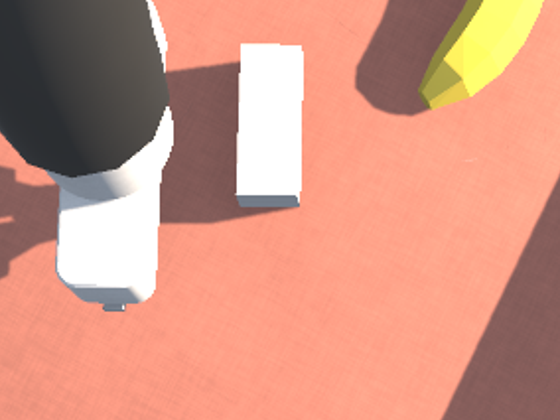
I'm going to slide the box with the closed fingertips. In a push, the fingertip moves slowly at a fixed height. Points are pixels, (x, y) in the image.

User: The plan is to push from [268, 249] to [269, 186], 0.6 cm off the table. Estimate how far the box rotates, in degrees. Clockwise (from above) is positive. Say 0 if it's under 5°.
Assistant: 0
